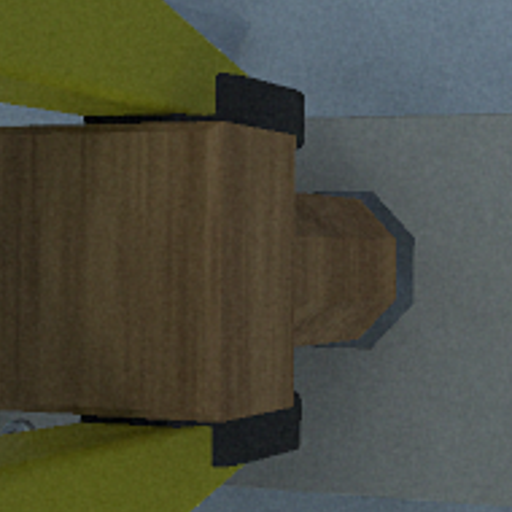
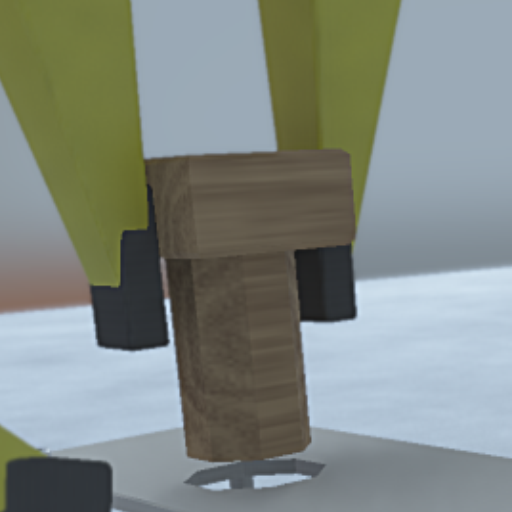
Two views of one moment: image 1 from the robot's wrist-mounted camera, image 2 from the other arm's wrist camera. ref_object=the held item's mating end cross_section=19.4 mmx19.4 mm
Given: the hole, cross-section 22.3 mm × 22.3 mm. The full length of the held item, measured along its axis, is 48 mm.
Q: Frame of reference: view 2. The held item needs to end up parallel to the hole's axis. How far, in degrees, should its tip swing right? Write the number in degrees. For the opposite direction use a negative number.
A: 0

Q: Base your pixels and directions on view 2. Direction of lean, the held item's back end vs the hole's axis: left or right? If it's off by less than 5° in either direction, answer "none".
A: none

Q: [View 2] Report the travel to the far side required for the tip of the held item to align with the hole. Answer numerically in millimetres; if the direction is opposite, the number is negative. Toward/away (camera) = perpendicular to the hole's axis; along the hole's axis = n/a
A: -0.6

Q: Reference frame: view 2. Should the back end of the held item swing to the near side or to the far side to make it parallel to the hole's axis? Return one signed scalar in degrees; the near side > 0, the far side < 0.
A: 0
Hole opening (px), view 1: x=342, y=269
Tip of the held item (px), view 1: x=333, y=268
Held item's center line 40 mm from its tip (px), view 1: x=139, y=269
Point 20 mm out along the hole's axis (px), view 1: x=262, y=269
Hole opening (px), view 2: x=255, y=473
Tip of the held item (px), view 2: x=250, y=449
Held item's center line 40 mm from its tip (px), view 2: x=225, y=204
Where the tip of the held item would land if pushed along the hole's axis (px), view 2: x=252, y=473
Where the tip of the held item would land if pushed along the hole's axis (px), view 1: x=347, y=268

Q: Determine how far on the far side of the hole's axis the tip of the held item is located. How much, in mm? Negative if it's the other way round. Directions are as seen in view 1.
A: -0.8

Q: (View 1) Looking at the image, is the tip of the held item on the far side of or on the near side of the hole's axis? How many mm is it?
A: Near side, 0.8 mm

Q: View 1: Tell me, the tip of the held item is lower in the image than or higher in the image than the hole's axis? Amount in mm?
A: Higher, 0.1 mm

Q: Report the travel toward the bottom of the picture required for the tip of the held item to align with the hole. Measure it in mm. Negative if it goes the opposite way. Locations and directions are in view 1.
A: 0.1
